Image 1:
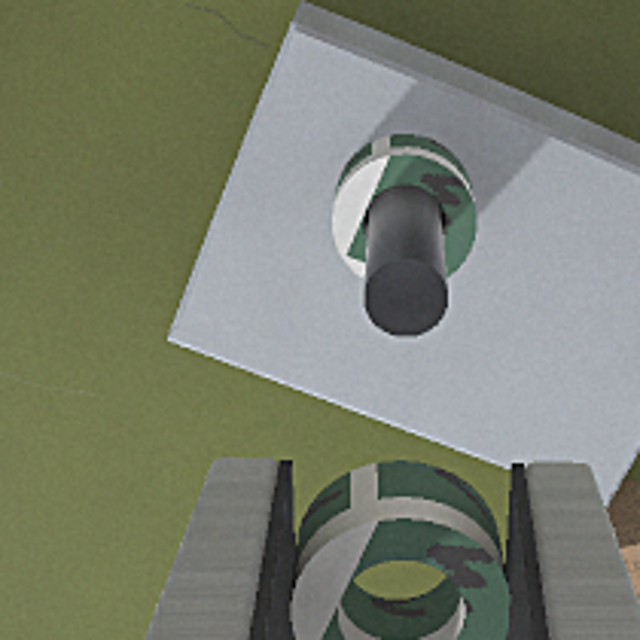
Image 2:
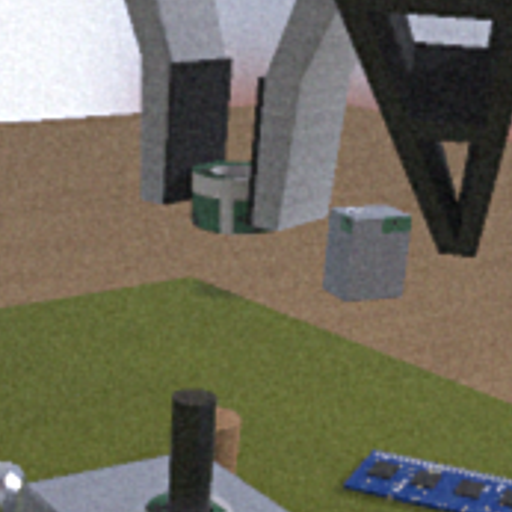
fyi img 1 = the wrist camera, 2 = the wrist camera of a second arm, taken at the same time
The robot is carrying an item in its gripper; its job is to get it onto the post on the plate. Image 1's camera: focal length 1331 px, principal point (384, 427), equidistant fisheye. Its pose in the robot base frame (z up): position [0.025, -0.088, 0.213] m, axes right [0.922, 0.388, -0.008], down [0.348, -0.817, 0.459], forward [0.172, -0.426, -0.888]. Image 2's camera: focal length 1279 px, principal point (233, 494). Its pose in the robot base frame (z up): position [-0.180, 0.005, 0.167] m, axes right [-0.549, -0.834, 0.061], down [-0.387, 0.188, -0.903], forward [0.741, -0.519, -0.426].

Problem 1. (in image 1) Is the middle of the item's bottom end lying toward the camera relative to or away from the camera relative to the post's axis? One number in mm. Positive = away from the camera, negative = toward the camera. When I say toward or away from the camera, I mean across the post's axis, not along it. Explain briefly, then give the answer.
Image 1: leading end at (398, 550), post at (406, 298)
Image 2: leading end at (237, 223), post at (194, 396)
Let g be the gap along the axis, d the offset away from image 1's camera, and s the offset to the right in image 1
s ≈ -1.1 mm
In image 1 it looks 25.2 mm out along the axis: 0.37 g + 0.93 d + 0.01 s = 25.2
In image 2 it looks 38.8 mm out along the axis: 0.93 g + 0.3 d + 0.2 s = 38.8
Solving: g = 38.1 mm, d = 11.9 mm
=> 11.9
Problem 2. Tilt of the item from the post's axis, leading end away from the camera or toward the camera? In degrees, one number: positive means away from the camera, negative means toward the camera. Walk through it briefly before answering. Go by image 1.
If it were straight, the item would be seen about 33° from end-on
It's seen about 31° from end-on
Its tail end leans 33 - 31 = 2° toward the camera, so its leading end points away from the camera
=> 2
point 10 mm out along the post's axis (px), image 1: (406, 330)
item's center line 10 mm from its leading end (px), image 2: (238, 178)
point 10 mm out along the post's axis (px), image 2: (196, 355)
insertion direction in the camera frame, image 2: [-0.06, 0.90, 0.43]
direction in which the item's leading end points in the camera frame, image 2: [-0.03, 0.90, 0.44]
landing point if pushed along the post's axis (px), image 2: (227, 384)
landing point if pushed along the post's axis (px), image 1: (397, 386)
